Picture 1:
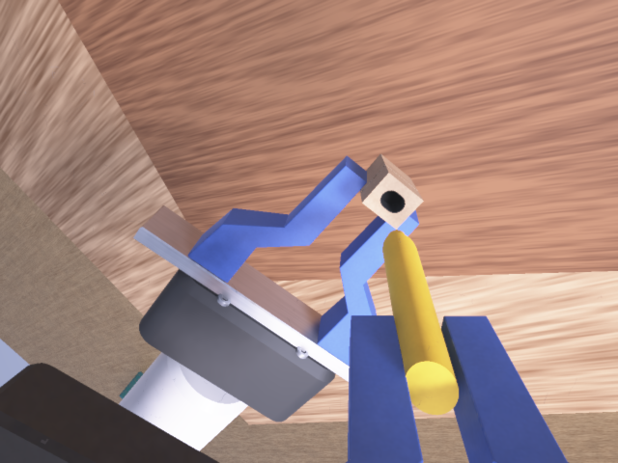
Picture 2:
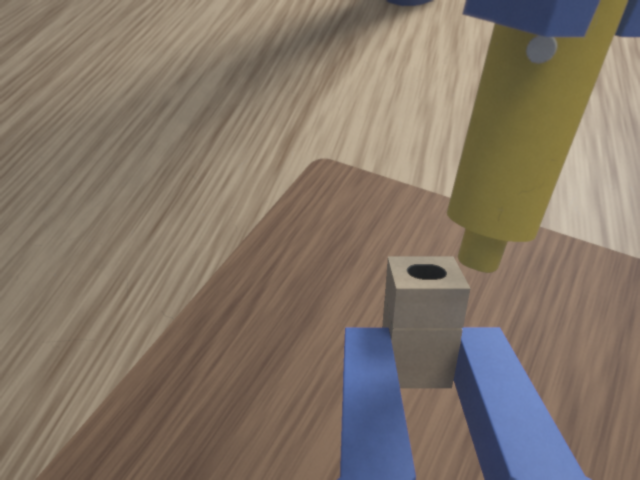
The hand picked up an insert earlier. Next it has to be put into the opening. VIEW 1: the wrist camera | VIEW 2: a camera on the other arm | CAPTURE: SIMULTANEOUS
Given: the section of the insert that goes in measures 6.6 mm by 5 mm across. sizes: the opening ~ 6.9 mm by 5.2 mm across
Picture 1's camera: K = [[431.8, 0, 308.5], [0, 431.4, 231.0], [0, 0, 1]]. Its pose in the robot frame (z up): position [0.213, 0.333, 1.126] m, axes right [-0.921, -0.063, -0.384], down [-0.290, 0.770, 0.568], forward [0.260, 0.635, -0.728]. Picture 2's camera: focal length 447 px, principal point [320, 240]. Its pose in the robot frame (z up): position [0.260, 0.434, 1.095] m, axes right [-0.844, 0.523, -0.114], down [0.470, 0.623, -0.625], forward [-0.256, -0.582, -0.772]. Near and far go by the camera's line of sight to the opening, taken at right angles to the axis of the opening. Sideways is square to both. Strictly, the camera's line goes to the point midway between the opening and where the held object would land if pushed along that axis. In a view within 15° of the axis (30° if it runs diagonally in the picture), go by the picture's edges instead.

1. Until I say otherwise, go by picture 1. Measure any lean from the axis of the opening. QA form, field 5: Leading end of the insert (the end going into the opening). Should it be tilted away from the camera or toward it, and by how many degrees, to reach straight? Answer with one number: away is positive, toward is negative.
6°
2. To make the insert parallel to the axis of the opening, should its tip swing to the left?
Yes
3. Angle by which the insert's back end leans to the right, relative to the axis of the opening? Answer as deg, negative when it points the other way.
-3
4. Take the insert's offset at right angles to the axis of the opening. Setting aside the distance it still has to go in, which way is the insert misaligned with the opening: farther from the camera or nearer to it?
Farther
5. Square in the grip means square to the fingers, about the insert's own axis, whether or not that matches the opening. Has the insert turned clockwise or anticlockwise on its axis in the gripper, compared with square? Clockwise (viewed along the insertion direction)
Anticlockwise
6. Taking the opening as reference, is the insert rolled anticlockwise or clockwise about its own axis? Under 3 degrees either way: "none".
Clockwise
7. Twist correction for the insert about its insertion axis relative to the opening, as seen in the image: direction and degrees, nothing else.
counterclockwise 30°
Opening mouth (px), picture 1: [392, 201]
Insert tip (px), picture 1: [397, 239]
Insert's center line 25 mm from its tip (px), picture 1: [410, 296]
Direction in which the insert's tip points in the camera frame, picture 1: [0.06, -0.49, 0.87]
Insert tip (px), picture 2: [477, 262]
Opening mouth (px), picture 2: [426, 271]
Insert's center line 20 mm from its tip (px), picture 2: [514, 146]
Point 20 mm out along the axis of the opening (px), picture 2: [440, 166]
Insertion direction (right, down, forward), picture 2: [0.00, 0.89, 0.46]
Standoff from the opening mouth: 0.0056 m
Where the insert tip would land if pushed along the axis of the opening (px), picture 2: [472, 291]
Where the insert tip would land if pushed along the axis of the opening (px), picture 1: [394, 231]
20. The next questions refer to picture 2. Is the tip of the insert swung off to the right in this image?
No.
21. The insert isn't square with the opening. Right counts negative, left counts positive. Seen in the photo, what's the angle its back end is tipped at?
-5°
